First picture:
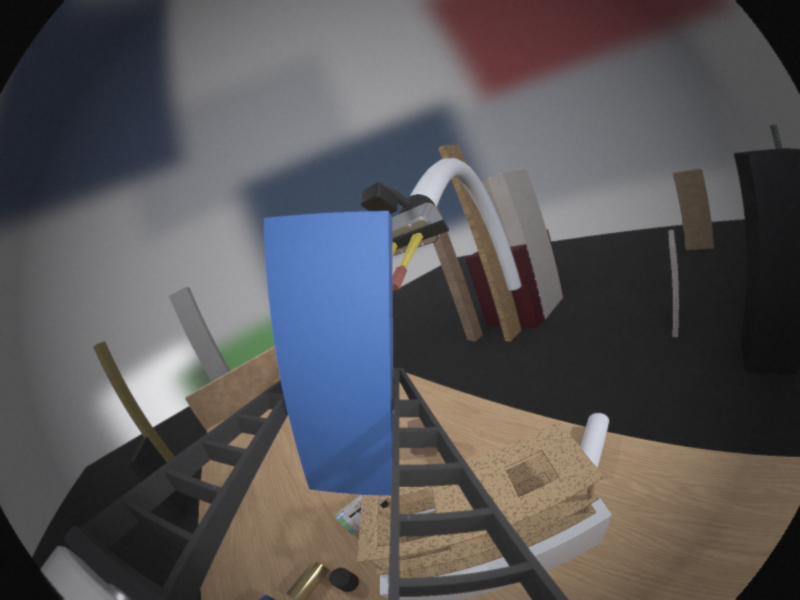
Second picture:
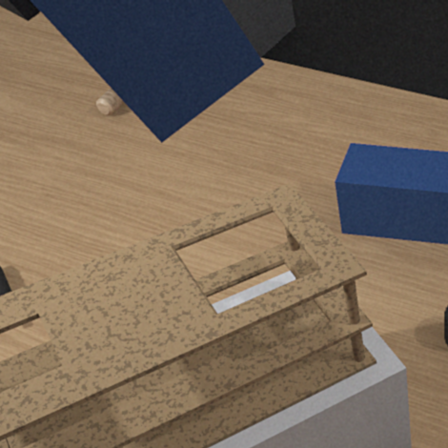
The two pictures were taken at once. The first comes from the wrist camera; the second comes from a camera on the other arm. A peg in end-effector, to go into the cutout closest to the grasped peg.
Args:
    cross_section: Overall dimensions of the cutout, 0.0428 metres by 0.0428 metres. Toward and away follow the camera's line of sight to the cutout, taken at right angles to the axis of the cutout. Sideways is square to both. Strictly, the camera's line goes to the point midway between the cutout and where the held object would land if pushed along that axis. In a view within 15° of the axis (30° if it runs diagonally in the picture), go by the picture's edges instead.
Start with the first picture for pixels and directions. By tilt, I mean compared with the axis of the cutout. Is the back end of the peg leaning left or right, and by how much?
Right, 19°
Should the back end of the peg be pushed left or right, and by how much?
Left, 19°
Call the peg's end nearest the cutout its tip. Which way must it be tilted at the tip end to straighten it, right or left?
right
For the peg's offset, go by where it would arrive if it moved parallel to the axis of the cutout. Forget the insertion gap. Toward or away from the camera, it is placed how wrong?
Too much toward the camera
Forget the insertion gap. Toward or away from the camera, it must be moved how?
Away from the camera
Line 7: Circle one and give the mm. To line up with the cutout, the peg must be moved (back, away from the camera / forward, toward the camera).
Back, away from the camera, 7.8 mm
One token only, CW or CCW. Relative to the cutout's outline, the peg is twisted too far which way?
CW
